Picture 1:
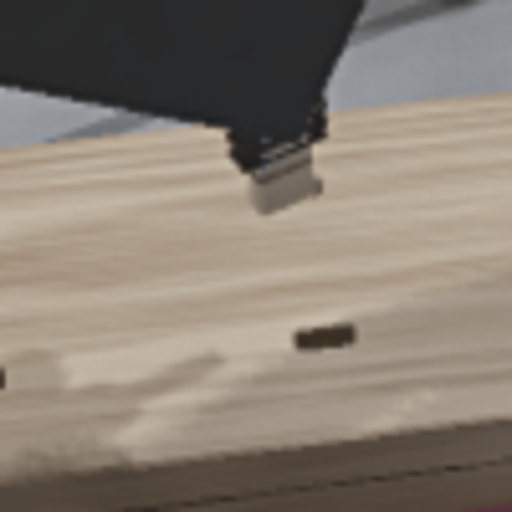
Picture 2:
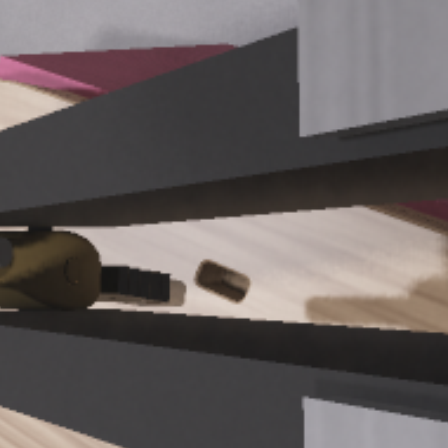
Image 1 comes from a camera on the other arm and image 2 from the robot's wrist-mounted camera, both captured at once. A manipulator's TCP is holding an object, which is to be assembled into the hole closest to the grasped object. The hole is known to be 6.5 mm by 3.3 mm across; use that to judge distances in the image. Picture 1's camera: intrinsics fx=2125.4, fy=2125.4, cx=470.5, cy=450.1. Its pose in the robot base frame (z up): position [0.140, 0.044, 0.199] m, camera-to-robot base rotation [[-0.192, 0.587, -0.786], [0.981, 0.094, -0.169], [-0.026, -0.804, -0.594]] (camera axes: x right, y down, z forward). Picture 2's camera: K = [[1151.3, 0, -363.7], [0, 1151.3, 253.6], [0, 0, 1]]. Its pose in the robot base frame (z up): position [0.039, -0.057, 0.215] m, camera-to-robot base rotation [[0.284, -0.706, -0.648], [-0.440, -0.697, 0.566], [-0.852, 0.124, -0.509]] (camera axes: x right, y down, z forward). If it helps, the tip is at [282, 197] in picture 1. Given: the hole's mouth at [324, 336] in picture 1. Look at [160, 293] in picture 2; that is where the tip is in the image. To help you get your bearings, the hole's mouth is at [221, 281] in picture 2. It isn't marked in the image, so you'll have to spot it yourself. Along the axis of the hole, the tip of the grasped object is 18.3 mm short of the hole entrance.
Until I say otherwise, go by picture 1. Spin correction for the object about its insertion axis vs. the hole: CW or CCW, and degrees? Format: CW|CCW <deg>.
CW 23
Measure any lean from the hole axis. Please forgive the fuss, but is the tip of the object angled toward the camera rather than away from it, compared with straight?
No
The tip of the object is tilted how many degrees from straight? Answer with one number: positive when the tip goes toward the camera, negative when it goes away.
-5°
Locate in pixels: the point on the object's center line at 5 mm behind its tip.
[279, 160]
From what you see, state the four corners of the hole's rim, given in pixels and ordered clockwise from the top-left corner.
[291, 329], [353, 321], [358, 343], [295, 350]
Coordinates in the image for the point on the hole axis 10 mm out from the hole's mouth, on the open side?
[320, 262]
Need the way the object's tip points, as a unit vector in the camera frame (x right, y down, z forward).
[-0.02, 0.62, 0.78]
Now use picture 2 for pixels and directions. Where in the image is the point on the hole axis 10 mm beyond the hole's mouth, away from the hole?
[177, 279]
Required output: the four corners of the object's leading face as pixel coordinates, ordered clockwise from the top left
[135, 280], [187, 280], [186, 307], [134, 306]
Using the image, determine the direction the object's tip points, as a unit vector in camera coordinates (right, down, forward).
[0.79, 0.12, 0.60]
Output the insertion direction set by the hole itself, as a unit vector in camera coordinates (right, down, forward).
[0.82, 0.04, 0.57]
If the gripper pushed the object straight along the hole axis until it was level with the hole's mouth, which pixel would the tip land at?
[243, 296]
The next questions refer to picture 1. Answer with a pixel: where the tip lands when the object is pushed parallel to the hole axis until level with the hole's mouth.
[292, 336]
